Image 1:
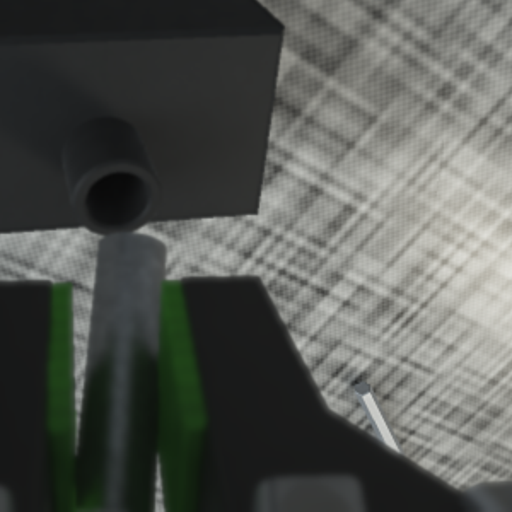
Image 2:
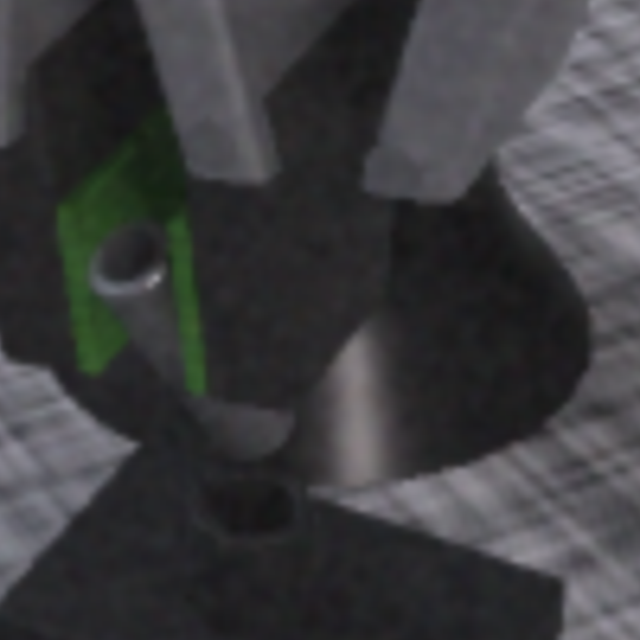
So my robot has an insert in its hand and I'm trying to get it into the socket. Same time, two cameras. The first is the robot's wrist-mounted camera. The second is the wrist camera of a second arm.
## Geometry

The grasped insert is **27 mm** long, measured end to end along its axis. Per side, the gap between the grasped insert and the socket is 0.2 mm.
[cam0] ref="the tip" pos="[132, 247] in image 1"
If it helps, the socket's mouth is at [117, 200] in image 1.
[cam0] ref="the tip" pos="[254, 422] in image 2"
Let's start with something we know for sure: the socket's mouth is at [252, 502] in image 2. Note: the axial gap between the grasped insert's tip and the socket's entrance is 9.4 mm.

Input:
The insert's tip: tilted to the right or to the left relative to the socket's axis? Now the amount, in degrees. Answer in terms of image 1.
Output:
20 deg right
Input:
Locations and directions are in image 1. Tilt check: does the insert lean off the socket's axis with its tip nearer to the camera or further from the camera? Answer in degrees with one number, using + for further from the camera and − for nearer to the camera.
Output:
-24
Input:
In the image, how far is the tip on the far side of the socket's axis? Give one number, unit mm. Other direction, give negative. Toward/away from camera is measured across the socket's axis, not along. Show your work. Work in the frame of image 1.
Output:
Image 1: tip at [132, 247], socket at [117, 200]
Image 2: tip at [254, 422], socket at [252, 502]
Let g be the gap along the axis, d the offset away from image 1's camera, and s the offset to the right in image 1
s ≈ 0.0 mm
In image 1 it looks 5.6 mm out along the axis: 0.59 g + 0.81 d = 5.6
In image 2 it looks 7.2 mm out along the axis: 0.78 g - 0.62 d - 0.1 s = 7.2
Solving: g = 9.3 mm, d = 0.1 mm
=> 0.1
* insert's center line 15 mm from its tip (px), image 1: [122, 382]
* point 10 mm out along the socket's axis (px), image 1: [133, 250]
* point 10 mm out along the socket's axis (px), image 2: [254, 415]
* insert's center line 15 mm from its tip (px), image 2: [186, 334]
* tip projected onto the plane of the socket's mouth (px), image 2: [251, 502]
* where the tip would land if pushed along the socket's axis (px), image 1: [118, 201]
